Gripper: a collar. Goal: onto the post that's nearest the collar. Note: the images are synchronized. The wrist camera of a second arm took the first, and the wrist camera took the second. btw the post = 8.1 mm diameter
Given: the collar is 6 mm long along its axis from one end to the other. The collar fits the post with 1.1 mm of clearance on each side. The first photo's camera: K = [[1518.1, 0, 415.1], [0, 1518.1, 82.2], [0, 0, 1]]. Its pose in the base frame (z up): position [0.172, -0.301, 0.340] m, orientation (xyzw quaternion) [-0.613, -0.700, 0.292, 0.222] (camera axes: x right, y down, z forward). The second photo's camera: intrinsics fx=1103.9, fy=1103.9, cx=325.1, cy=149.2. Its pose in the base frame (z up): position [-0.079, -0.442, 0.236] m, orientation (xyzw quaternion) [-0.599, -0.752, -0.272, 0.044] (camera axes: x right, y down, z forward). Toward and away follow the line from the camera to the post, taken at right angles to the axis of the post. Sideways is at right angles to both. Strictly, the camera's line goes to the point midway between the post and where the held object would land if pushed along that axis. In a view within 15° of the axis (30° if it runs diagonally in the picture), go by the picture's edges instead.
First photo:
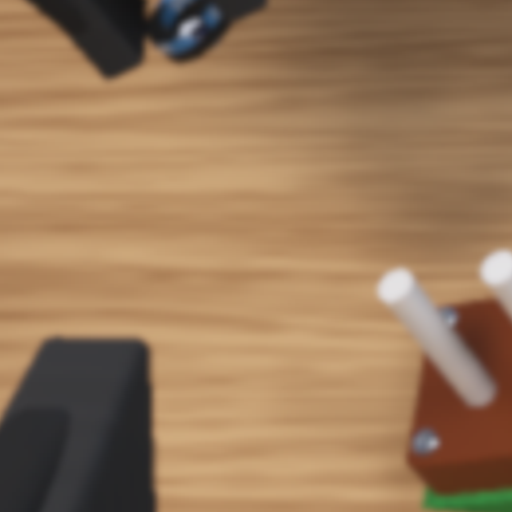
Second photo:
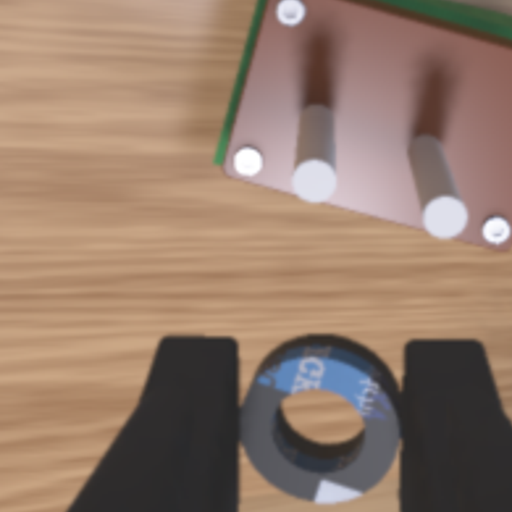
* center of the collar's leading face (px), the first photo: (203, 27)
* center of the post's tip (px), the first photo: (395, 285)
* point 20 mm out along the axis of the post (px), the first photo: (352, 232)
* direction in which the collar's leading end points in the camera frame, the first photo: [0.56, 0.59, 0.58]
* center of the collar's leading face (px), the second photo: (326, 402)
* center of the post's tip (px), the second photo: (314, 181)
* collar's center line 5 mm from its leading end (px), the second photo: (319, 425)
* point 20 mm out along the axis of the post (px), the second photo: (313, 216)
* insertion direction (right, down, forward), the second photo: [0.00, -0.27, 0.96]
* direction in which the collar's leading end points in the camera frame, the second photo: [0.14, -0.28, 0.95]
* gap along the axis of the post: 83.5 mm
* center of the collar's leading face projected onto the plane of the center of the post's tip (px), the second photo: (326, 181)
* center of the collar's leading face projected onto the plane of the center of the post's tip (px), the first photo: (404, 281)
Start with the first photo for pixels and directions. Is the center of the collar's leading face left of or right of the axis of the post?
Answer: right
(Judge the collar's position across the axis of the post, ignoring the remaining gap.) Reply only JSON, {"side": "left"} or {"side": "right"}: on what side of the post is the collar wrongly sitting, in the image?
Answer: {"side": "right"}
